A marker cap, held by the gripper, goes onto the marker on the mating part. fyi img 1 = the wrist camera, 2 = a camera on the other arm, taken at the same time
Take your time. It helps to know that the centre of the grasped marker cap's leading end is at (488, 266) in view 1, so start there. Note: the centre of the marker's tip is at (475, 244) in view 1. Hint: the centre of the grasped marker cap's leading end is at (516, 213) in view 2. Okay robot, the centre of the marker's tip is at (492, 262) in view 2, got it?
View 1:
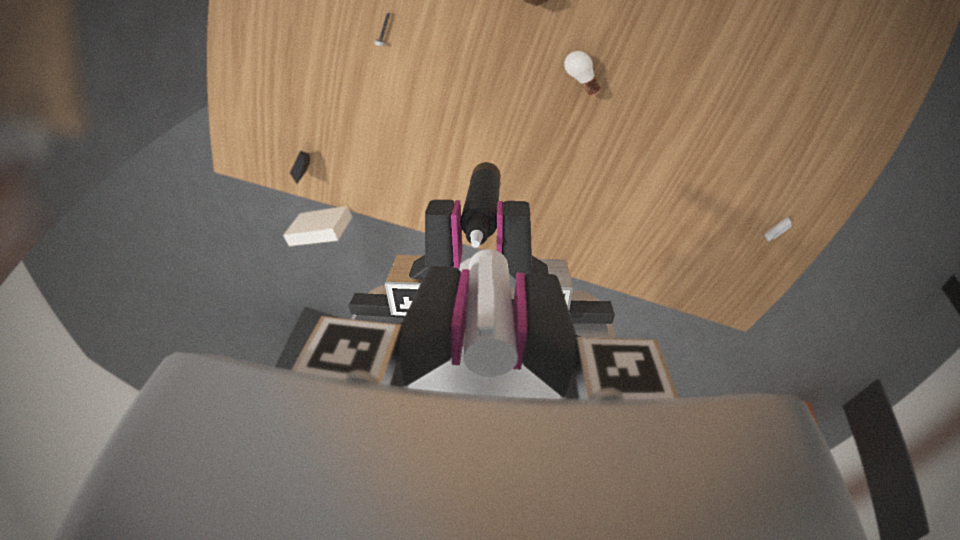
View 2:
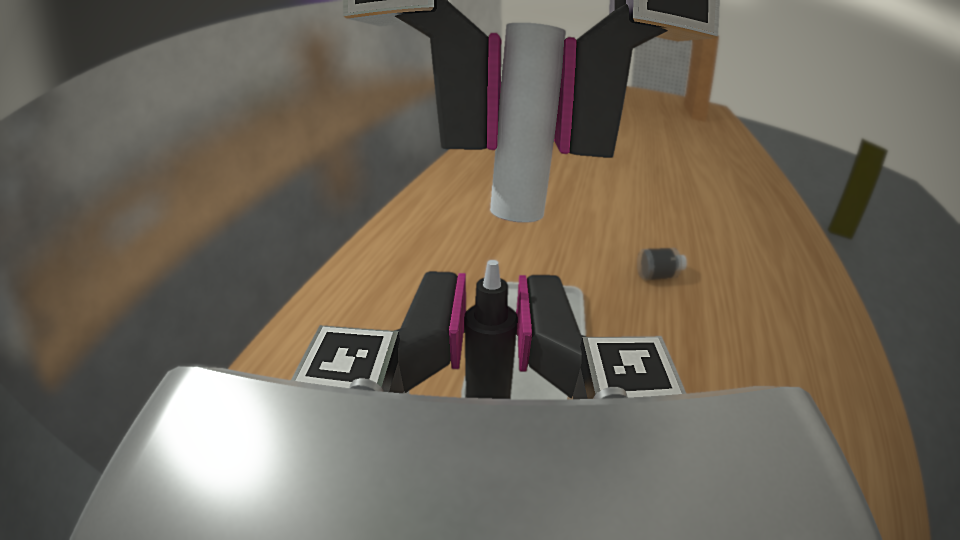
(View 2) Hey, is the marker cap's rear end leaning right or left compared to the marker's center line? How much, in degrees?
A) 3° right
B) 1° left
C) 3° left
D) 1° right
A

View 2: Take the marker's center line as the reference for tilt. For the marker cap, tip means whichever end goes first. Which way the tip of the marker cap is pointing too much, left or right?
It points too much to the left.

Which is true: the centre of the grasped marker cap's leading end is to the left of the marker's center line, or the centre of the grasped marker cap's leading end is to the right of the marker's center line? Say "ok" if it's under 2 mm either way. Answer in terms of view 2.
right

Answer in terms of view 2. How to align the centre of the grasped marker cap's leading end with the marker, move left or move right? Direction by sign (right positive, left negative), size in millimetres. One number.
-4.8

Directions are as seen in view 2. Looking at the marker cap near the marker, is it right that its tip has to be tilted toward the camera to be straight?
No

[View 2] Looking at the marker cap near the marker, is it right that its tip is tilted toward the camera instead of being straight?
Yes
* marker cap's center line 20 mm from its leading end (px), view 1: (489, 306)
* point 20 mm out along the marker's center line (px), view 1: (469, 279)
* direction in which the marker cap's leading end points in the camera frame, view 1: [0.00, -0.51, 0.86]
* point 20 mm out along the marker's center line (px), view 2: (495, 177)
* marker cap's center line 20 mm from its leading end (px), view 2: (527, 119)
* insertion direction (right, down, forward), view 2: [-0.01, 0.87, 0.49]
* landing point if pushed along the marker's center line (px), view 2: (513, 264)
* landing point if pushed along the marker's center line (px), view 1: (490, 245)
